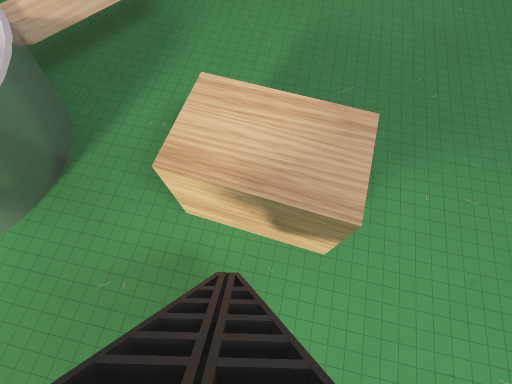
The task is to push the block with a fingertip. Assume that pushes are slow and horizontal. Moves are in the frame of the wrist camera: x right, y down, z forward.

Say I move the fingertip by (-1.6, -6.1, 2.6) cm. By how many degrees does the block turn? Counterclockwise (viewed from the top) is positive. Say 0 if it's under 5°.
-28

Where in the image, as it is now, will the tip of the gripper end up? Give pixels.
(200, 147)

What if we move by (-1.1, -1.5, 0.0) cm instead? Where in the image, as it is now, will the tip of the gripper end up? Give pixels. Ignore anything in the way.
(200, 249)
